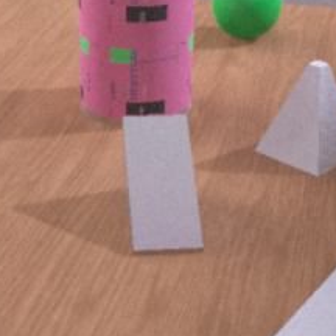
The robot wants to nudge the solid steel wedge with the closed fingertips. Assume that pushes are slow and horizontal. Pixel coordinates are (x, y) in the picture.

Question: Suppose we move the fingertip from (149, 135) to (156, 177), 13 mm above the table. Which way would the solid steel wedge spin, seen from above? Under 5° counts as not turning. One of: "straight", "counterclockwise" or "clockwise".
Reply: straight
